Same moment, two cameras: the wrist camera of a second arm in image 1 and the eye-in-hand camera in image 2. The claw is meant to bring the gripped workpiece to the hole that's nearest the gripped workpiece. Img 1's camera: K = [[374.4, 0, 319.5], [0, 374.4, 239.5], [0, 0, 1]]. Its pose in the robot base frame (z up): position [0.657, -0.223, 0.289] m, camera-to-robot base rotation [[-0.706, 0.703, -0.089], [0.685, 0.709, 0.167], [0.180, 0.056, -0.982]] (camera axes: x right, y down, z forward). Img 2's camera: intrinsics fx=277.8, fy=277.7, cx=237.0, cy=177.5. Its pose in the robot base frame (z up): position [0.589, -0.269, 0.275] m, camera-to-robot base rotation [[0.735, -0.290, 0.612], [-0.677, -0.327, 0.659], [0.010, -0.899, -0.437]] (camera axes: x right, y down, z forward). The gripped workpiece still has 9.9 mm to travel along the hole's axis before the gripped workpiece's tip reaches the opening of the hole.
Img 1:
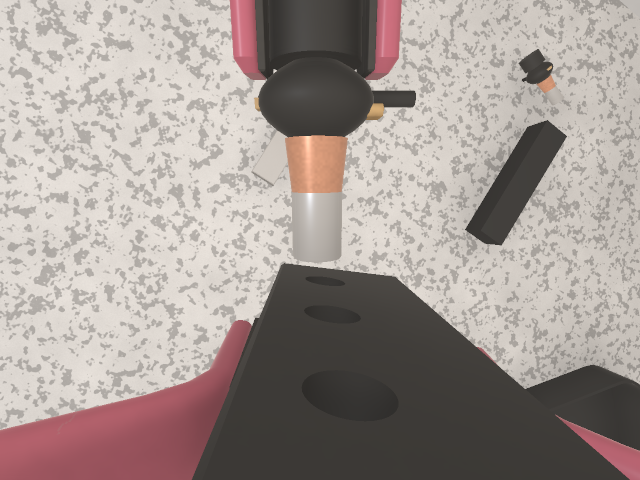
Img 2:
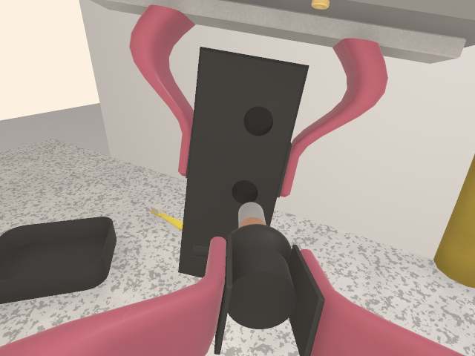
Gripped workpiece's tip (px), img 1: [317, 256]
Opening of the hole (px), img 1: [332, 313]
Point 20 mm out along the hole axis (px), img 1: [346, 207]
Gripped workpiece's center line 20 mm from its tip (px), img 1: [316, 149]
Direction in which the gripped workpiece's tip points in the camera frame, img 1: [0.01, 0.98, 0.18]
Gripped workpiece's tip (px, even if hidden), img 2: [250, 213]
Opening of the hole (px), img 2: [244, 192]
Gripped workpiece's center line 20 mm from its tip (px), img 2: [254, 242]
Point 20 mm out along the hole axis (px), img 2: [237, 217]
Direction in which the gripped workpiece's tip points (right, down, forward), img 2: [0.00, -0.33, 0.95]
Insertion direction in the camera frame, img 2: [0.14, -0.37, 0.92]
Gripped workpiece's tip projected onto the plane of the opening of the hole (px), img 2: [253, 201]
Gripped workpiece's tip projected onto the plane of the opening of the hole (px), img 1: [310, 306]

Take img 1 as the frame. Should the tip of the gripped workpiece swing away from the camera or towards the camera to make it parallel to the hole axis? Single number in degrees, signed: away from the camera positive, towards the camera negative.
-5

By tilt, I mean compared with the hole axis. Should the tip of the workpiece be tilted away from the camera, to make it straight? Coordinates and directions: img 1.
No

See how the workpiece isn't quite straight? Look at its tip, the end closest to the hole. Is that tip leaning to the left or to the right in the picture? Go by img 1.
Right

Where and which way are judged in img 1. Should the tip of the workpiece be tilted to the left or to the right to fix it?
The tip should be tilted to the left.

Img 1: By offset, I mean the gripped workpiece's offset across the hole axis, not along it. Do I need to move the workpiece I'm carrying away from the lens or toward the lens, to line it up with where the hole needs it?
I need to move it toward the lens.

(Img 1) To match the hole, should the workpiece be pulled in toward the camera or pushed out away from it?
Pulled in

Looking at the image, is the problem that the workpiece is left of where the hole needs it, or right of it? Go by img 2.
It's right of it.
